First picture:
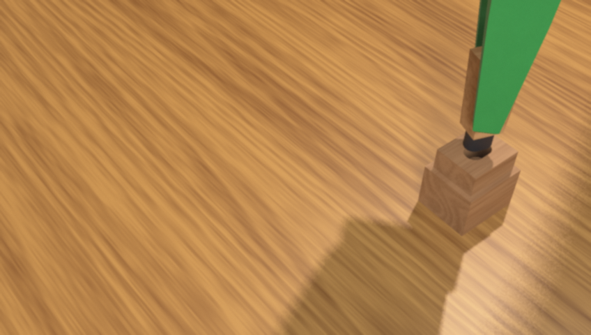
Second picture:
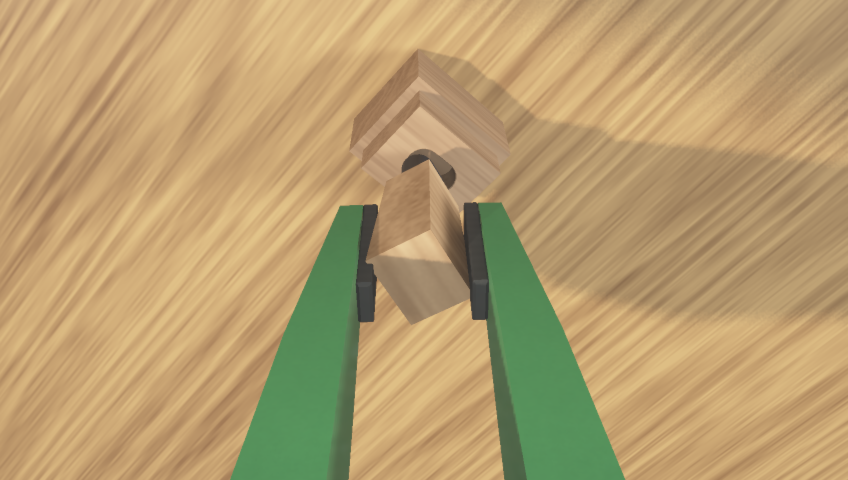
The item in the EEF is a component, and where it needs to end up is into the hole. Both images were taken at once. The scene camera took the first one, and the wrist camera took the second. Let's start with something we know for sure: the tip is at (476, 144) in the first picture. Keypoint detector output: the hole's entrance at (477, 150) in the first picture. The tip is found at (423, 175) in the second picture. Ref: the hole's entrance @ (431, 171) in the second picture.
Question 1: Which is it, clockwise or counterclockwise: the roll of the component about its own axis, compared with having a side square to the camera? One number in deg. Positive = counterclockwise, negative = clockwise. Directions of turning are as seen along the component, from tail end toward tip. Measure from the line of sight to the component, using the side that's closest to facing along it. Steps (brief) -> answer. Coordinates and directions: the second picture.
Across its tip, its midline runs from (409, 182) to (436, 169)
Square to the camera, that would run from (407, 175) to (438, 176)
So it's rolled about 31° counterclockwise
Final answer: 31
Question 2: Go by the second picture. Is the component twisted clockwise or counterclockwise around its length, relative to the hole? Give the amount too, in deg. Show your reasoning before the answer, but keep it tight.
Across its tip, its midline runs from (409, 182) to (436, 169)
Matched to the hole, that would run from (412, 185) to (433, 165)
So it's rolled about 19° clockwise
Final answer: 19° clockwise
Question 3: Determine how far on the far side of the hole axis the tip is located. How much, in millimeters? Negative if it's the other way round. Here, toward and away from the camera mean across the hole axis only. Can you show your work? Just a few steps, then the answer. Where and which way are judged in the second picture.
The second picture: tip at (423, 175), hole at (431, 171)
The first picture: tip at (476, 144), hole at (477, 150)
Let g be the gap along the axis, d the offset away from the second picture's camera, and s the offset to the right in the second picture
s ≈ -1.6 mm
In the second picture it looks 0.8 mm out along the axis: 0.44 g + 0.9 d + 0.01 s = 0.8
In the first picture it looks 1.8 mm out along the axis: 0.75 g - 0.14 d - 0.65 s = 1.8
Solving: g = 1.1 mm, d = 0.4 mm
Final answer: 0.4
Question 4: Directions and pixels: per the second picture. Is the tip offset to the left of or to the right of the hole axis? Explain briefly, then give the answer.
Tip at (423, 175), hole at (431, 171)
Gap along the axis ≈ 1.1 mm
Pushed straight in, it lands at (422, 173)
Its miss has a component of 8.2 px left
Scale that way ≈ 5.13 px/mm
Offset = 8.2 / 5.13 = 1.6 mm
Final answer: Left
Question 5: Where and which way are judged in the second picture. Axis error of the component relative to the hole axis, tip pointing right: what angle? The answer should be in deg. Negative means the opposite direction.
1
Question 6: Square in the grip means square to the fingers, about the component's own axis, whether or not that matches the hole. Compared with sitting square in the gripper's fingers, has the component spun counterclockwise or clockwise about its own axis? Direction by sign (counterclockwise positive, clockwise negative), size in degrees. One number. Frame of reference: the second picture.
29
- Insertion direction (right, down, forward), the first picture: [-0.02, 0.71, 0.70]
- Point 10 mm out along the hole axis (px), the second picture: (432, 195)
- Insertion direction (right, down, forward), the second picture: [-0.02, -0.51, 0.86]
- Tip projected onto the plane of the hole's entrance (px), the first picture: (476, 147)
